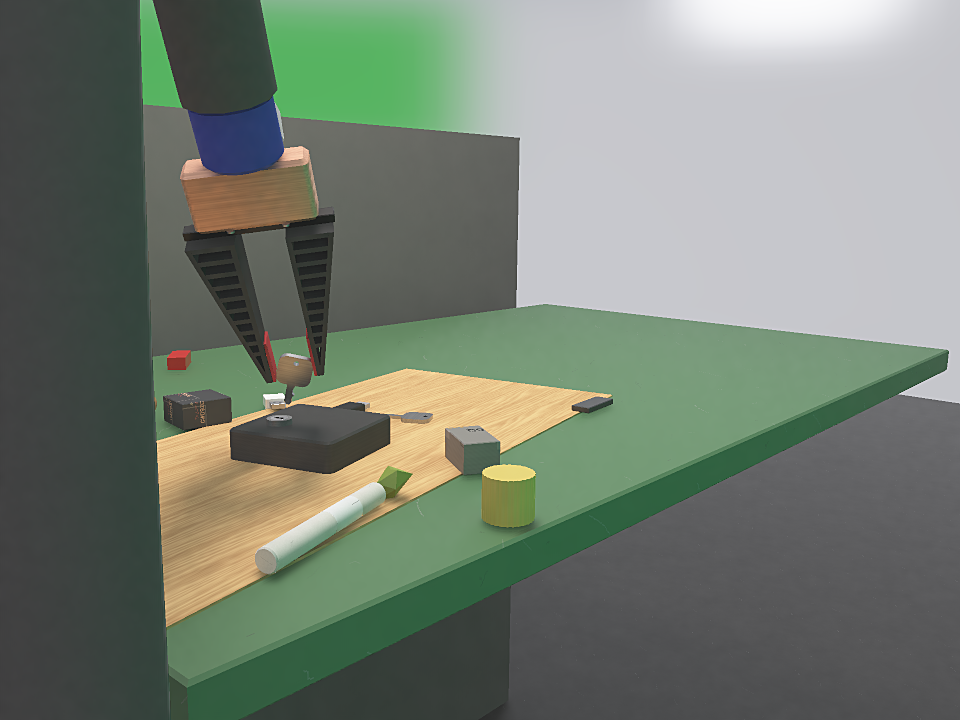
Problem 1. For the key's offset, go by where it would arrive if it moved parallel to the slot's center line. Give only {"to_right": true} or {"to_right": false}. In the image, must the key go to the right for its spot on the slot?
{"to_right": false}
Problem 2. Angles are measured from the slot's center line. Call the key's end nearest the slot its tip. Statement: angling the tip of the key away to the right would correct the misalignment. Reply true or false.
true
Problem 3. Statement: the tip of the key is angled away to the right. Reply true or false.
false
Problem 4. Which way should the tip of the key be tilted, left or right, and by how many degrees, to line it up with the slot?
Right, 10 degrees
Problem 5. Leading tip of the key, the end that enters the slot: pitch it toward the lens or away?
Toward the lens
